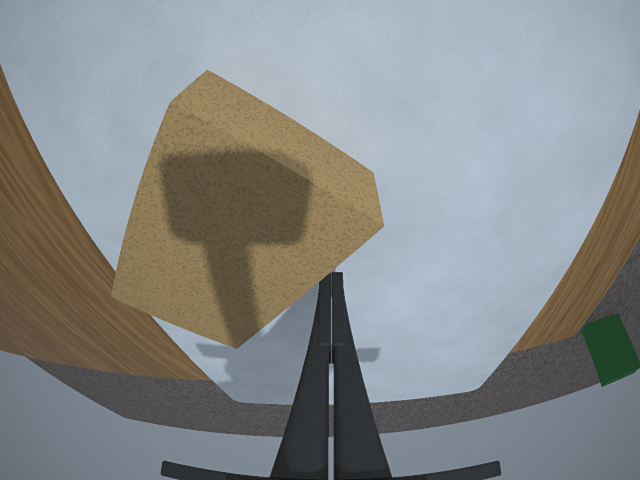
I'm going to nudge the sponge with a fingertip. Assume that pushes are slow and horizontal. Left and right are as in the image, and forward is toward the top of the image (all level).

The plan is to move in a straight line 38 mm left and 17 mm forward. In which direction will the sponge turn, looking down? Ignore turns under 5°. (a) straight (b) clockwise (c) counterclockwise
b

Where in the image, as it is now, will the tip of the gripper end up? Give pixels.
(246, 258)
